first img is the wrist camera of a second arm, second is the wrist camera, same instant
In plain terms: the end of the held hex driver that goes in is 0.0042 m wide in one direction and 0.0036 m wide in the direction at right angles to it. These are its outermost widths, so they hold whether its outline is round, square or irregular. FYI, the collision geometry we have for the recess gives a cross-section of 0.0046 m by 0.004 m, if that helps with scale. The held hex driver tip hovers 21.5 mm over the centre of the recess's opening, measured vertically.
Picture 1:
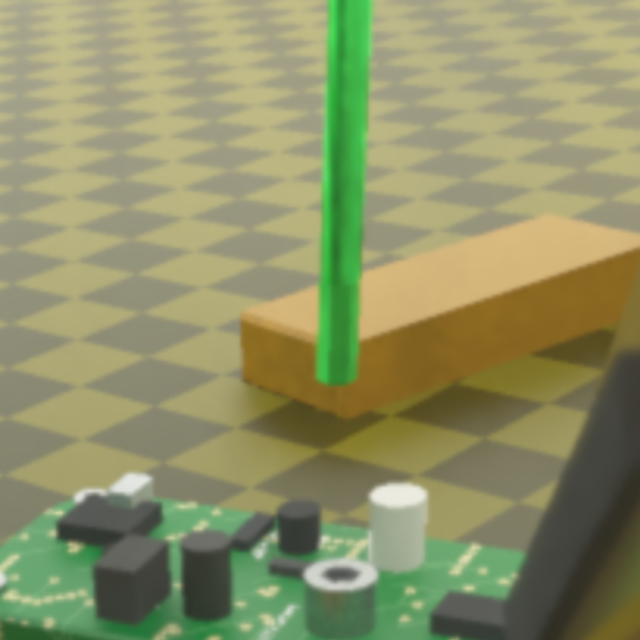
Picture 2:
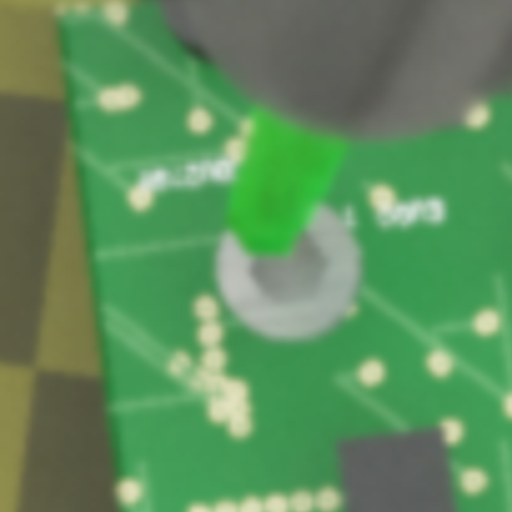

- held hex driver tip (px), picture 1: (336, 381)
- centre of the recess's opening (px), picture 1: (340, 574)
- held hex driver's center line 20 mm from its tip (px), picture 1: (344, 175)
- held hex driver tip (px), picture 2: (265, 220)
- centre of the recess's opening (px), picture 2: (288, 266)
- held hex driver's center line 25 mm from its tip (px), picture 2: (289, 159)
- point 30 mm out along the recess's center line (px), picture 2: (257, 223)
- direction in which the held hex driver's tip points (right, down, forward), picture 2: [0.02, 0.07, 1.00]
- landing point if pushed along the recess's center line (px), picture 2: (286, 252)
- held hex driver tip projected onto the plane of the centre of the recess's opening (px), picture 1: (333, 573)
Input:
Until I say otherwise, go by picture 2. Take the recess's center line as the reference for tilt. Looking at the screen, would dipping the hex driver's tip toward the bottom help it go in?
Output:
No
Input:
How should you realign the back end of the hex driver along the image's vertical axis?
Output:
Tilt it down
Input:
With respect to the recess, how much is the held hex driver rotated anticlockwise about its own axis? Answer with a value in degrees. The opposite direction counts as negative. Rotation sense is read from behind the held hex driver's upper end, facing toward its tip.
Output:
-4
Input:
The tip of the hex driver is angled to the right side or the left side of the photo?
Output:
It is angled to the left side.
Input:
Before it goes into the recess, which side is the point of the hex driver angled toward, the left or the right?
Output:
It's angled toward the left.
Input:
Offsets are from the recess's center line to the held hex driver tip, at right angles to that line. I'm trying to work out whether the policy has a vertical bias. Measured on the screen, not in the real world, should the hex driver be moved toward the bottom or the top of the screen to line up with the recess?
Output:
Bottom
